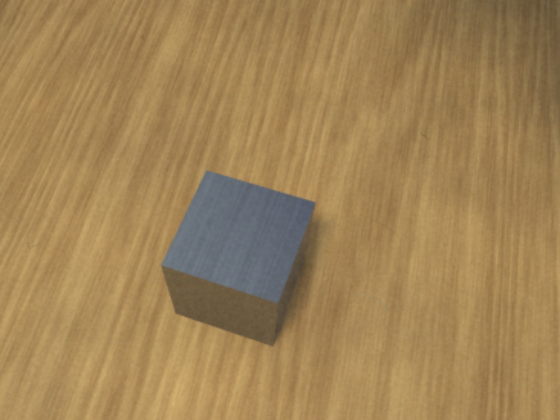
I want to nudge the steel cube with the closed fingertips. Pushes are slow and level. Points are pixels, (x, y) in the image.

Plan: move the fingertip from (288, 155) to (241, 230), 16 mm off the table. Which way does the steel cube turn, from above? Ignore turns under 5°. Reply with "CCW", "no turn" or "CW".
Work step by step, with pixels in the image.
In the image, it goes mostly down.
The center of mass is at (240, 261).
The push's line passes left of the center of mass.
Pushing down, left of the center of mass, turns it counterclockwise.
Answer: CCW
